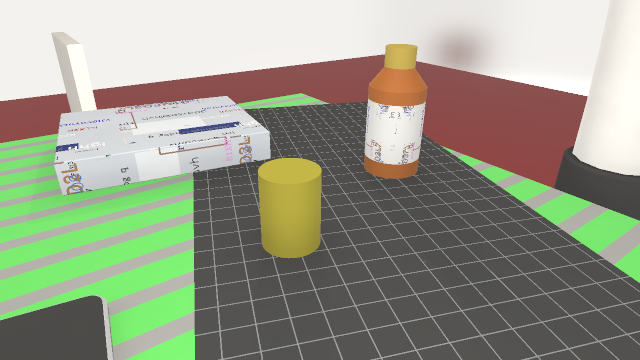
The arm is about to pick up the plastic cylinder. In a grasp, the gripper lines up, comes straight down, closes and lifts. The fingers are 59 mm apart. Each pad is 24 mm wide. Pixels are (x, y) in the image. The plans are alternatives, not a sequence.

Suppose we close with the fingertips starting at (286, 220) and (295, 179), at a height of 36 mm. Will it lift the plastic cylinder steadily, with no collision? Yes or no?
Yes

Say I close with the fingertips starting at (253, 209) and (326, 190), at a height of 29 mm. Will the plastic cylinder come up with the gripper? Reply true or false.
true

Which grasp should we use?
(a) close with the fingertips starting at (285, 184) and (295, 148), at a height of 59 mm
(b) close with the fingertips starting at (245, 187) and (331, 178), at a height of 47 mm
(b)

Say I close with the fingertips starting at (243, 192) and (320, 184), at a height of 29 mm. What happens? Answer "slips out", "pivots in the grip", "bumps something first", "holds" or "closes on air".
slips out

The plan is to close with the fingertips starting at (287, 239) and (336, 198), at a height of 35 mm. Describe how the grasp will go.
A finger catches its edge, and pushes it aside.

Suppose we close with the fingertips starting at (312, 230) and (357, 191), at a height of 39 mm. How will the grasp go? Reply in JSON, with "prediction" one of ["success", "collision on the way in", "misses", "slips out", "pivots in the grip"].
{"prediction": "misses"}

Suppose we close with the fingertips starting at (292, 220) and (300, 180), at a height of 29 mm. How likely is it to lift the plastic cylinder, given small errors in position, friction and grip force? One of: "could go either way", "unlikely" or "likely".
could go either way

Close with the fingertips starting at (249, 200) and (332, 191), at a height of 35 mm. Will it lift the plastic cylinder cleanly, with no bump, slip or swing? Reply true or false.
true

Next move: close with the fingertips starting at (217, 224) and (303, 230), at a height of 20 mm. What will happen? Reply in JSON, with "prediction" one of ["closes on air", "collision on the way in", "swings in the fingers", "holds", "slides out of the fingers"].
{"prediction": "collision on the way in"}
